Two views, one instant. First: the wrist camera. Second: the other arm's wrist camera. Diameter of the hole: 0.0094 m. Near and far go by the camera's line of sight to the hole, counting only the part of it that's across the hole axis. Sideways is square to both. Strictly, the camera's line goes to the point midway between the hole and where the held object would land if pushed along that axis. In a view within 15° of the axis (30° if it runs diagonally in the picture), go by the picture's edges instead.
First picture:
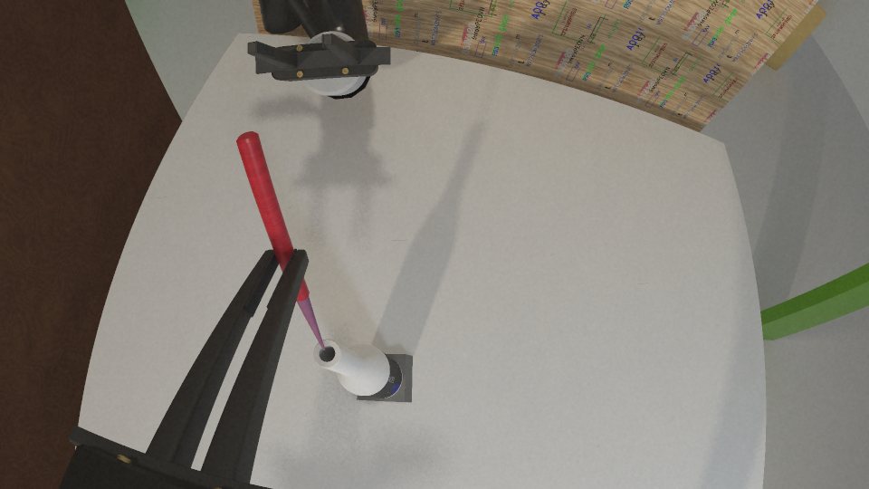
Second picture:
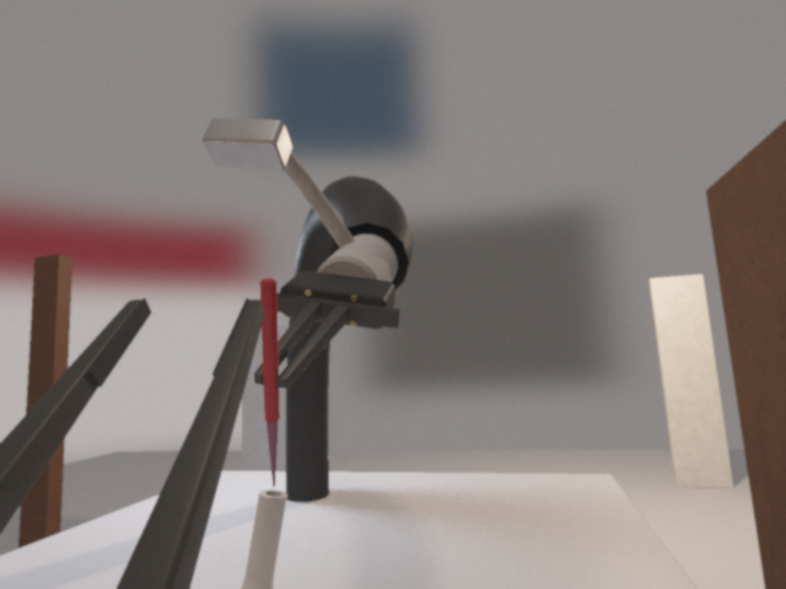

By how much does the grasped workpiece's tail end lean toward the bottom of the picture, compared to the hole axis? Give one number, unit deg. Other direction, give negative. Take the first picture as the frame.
-23
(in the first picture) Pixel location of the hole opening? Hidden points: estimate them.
[327, 353]
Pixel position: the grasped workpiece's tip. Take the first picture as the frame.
[324, 349]
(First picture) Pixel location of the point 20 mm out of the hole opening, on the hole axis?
[314, 347]
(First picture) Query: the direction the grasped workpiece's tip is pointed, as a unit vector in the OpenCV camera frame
[0.02, 0.74, 0.67]
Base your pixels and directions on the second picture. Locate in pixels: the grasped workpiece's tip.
[274, 486]
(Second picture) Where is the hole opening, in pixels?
[273, 493]
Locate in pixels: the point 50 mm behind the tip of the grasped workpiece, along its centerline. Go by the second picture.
[271, 409]
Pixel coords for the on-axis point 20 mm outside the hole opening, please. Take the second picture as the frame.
[279, 458]
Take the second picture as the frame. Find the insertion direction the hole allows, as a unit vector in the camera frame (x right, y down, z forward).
[-0.14, 0.98, -0.11]
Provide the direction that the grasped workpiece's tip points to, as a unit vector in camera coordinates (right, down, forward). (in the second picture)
[-0.05, 0.95, 0.30]
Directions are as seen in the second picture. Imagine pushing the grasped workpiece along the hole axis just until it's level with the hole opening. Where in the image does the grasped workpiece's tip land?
[272, 494]
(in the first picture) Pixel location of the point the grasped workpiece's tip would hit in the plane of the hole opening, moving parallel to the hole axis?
[326, 350]
